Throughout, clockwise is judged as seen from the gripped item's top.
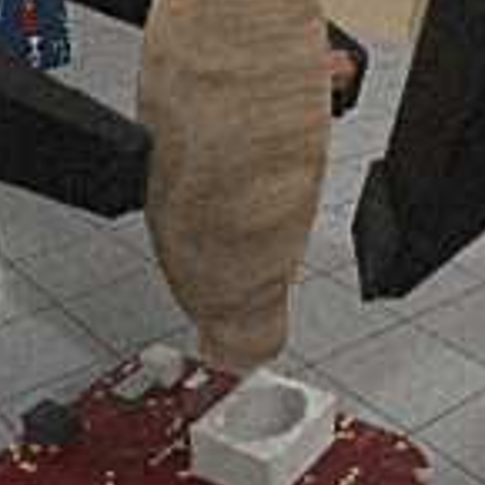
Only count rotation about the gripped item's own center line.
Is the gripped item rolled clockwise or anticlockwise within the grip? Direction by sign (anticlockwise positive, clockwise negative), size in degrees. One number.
0
